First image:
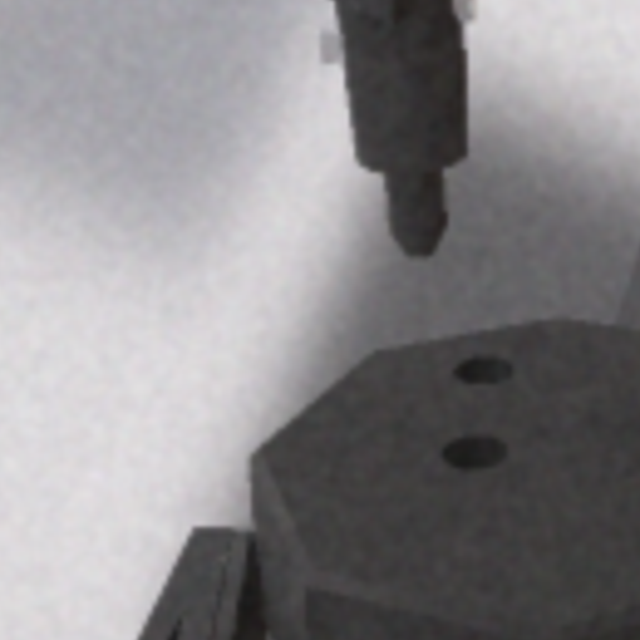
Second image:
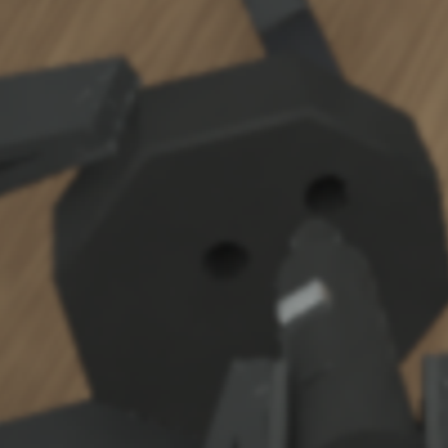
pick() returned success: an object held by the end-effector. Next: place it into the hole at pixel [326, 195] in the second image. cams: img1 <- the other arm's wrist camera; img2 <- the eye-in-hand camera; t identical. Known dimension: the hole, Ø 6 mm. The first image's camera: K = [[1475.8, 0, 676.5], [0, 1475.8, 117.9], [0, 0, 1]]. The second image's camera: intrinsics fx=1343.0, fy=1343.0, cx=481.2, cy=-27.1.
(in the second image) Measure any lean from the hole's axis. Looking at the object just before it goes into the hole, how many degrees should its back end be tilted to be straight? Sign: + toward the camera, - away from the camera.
-2°
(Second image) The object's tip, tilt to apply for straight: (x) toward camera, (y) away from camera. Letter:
x
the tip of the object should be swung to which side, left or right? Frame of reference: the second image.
left
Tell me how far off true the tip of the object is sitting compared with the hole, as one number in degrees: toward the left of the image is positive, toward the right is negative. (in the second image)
-3°
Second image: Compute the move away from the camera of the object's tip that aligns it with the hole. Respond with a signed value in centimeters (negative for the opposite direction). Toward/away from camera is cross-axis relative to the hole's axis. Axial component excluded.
+0.52
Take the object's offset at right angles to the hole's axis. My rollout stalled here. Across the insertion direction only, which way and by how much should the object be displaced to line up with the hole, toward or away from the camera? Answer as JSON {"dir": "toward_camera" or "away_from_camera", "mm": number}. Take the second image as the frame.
{"dir": "away_from_camera", "mm": 5.2}
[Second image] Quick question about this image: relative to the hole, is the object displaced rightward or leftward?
It's displaced leftward.
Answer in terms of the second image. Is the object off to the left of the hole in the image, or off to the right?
It's off to the left.
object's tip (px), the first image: [420, 252]
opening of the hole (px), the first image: [484, 370]
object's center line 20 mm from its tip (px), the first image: [404, 49]
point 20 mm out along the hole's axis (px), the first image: [481, 178]
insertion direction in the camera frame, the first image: [-0.03, 0.95, 0.30]
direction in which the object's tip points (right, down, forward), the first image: [0.01, 0.94, 0.34]
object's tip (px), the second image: [313, 228]
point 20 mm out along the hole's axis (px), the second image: [357, 290]
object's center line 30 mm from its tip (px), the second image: [347, 401]
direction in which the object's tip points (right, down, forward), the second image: [-0.22, -0.40, 0.89]
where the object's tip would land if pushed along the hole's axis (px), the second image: [296, 169]
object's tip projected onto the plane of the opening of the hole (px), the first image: [423, 376]
